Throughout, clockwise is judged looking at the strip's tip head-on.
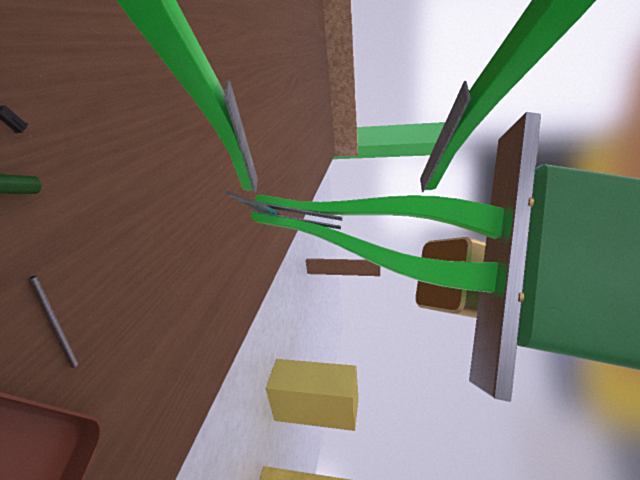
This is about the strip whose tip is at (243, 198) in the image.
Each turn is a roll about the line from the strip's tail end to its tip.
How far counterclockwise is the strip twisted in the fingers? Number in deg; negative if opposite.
-12
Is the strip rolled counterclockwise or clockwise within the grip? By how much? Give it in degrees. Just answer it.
clockwise, 12°
